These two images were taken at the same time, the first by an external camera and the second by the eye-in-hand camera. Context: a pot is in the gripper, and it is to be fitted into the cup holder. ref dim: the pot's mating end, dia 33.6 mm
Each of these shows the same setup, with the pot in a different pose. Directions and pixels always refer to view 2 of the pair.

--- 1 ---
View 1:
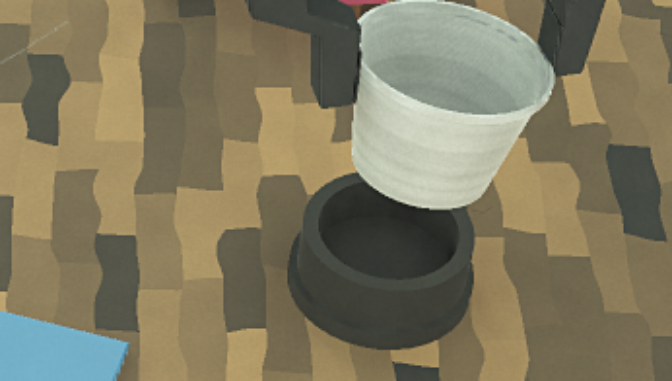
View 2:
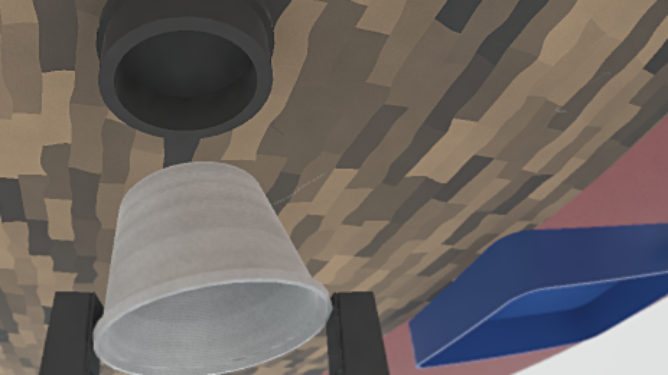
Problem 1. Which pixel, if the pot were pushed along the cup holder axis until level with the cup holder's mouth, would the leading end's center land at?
[189, 110]
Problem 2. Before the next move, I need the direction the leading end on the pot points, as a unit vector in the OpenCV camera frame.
[-0.17, -0.79, 0.60]

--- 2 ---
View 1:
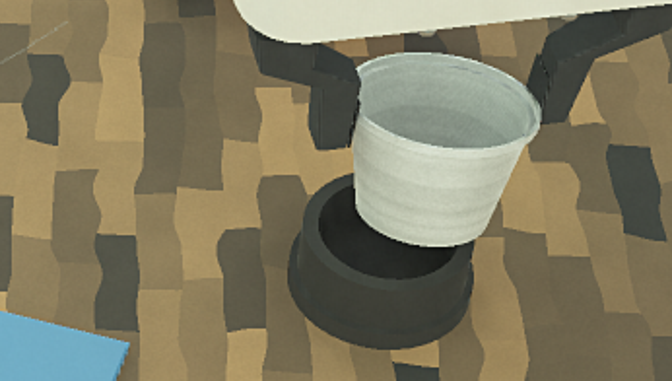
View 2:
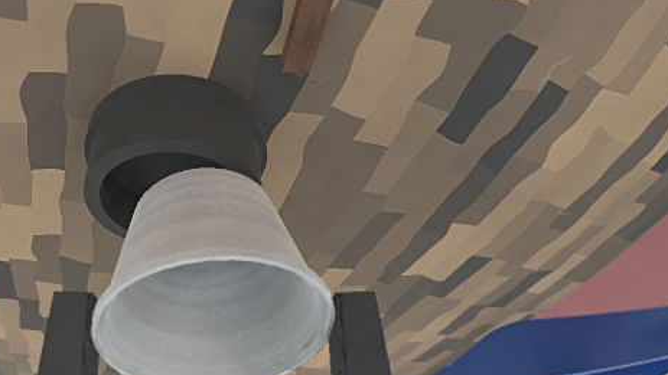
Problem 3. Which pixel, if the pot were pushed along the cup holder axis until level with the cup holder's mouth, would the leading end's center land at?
[204, 203]
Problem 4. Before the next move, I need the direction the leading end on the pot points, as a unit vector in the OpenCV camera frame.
[-0.08, -0.67, 0.74]
